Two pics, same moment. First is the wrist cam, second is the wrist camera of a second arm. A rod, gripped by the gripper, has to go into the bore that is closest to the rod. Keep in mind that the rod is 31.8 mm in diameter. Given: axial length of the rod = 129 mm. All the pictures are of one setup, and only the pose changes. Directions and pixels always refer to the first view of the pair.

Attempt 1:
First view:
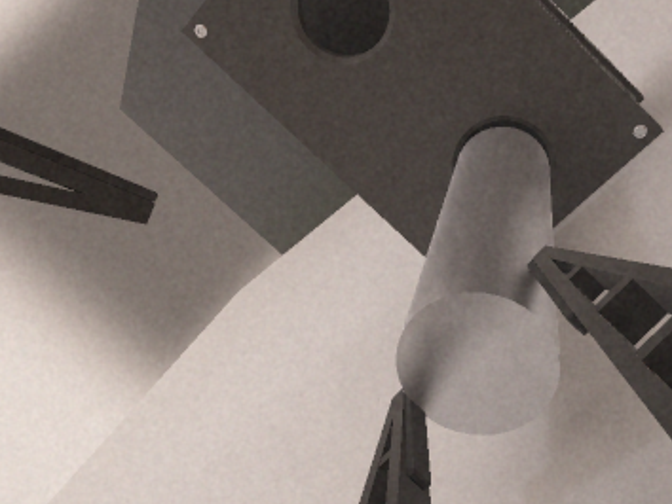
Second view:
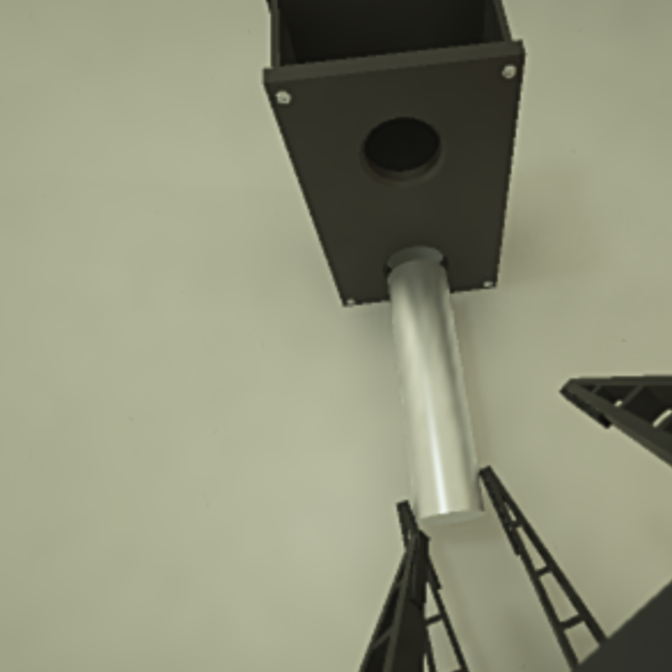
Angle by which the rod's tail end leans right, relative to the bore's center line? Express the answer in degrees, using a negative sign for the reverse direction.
0
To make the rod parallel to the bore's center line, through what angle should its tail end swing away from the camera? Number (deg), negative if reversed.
0
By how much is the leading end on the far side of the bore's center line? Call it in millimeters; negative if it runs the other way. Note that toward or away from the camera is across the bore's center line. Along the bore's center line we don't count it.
0
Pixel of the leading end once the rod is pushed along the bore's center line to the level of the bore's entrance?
(503, 166)
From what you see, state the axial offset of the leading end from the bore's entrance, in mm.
7 mm

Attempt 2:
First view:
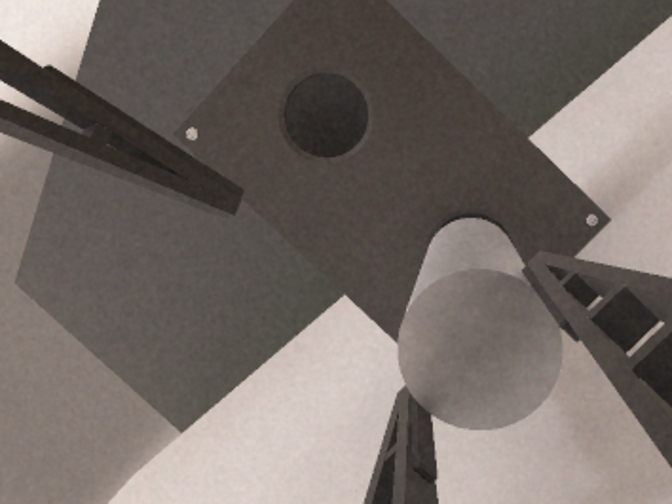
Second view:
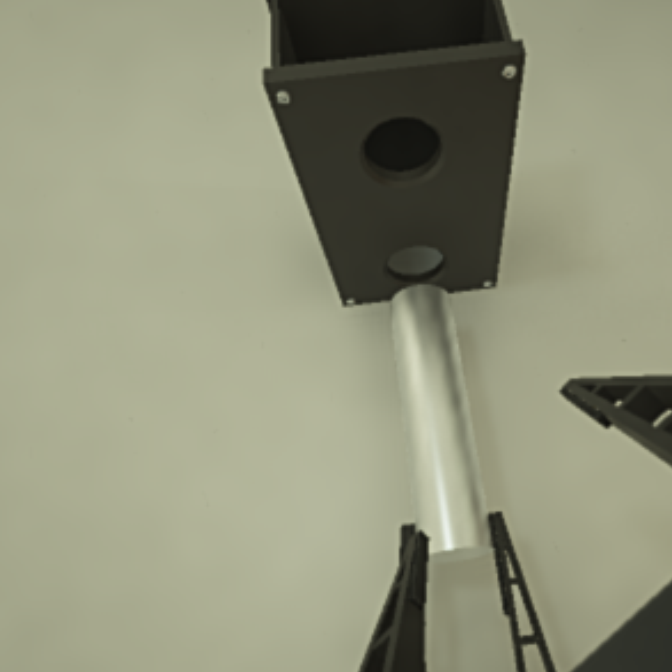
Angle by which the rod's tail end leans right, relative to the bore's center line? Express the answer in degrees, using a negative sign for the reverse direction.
-3
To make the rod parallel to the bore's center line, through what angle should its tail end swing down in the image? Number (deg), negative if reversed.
3
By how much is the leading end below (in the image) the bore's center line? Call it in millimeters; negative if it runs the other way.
-1
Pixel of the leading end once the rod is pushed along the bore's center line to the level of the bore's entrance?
(467, 251)
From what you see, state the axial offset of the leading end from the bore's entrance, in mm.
24 mm

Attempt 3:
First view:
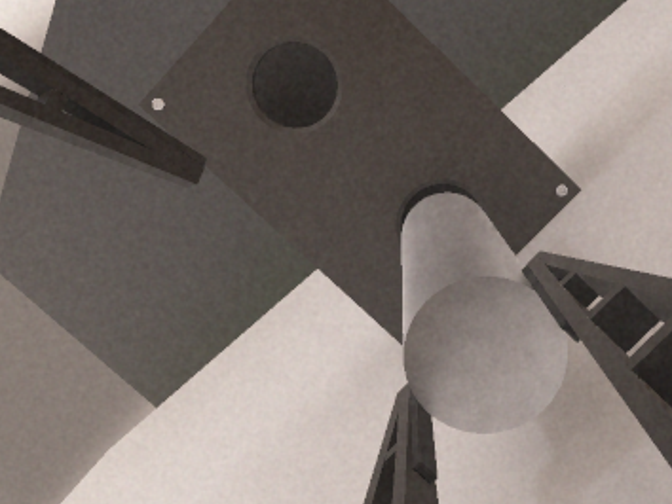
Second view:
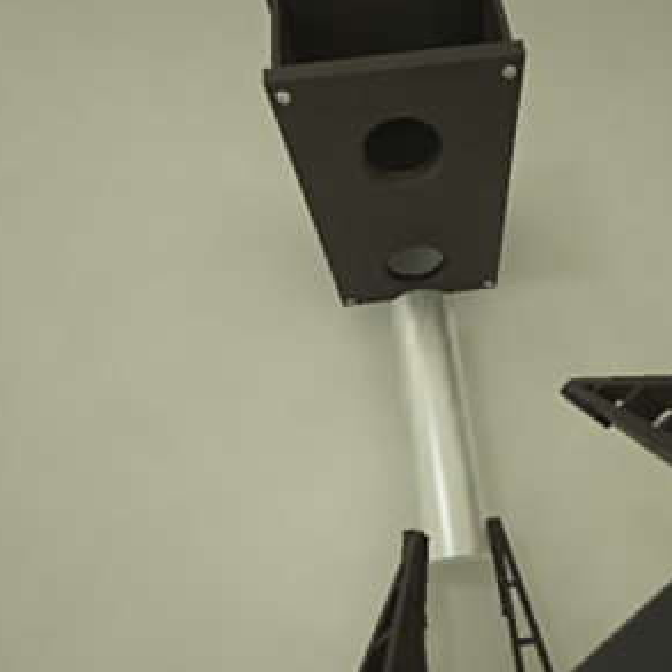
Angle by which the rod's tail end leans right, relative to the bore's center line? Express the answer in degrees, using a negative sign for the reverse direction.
0
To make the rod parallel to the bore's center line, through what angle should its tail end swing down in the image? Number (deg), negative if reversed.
0
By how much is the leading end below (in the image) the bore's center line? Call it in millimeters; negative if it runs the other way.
0
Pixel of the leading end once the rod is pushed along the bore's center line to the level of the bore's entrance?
(442, 225)
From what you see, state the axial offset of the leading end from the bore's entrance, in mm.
25 mm

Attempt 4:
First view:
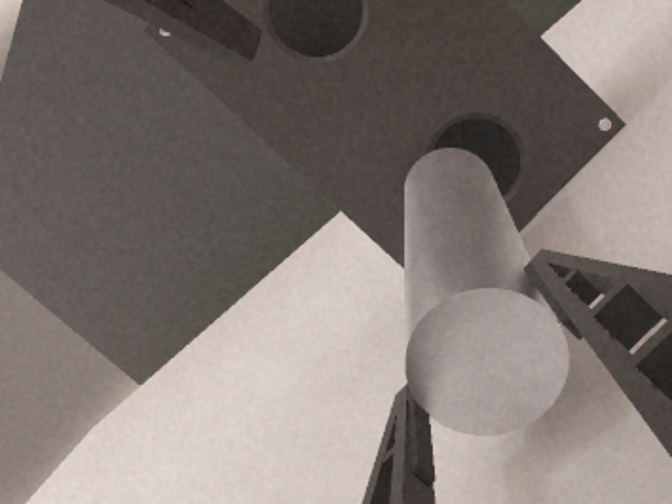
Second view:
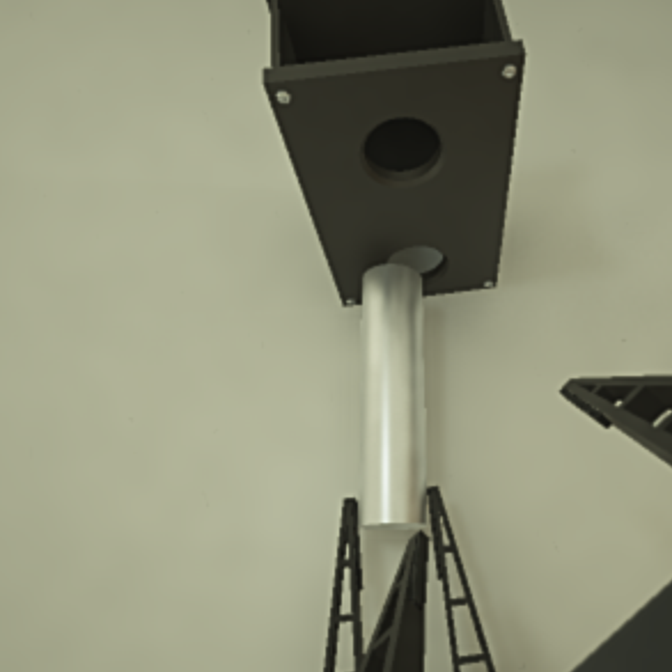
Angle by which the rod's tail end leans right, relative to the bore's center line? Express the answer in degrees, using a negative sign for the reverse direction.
-2
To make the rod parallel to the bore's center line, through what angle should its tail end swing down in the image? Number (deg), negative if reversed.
-6
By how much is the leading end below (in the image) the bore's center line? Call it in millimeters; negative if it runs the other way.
9
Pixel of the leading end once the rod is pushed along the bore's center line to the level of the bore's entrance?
(448, 189)
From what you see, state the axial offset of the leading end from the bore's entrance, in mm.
7 mm

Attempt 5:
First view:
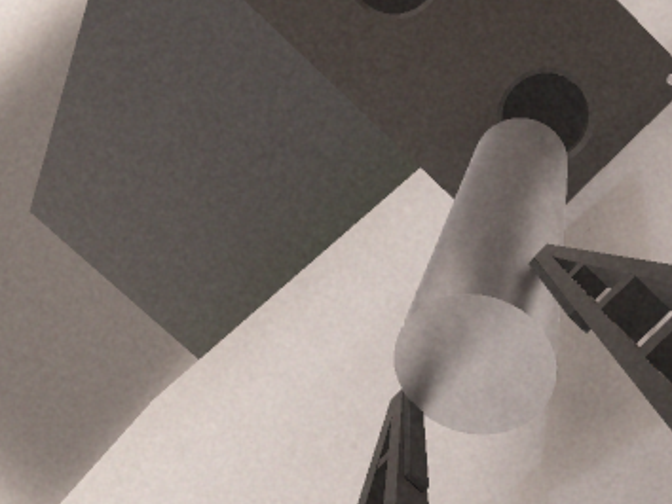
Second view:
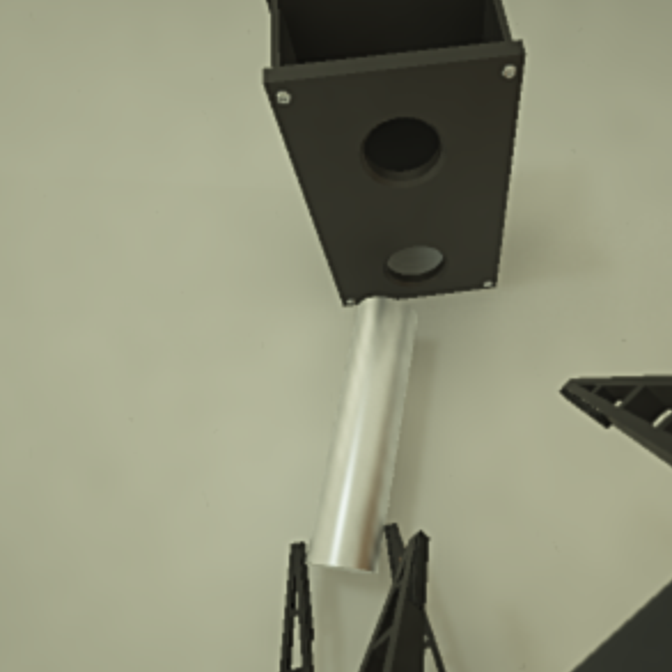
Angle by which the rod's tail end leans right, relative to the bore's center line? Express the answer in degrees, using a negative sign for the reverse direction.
-10
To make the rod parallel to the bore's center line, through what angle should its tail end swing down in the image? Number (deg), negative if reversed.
-11
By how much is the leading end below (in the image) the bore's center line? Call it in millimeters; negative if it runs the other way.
14
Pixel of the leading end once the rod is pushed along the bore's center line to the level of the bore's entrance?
(512, 154)
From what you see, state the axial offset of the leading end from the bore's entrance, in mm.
26 mm
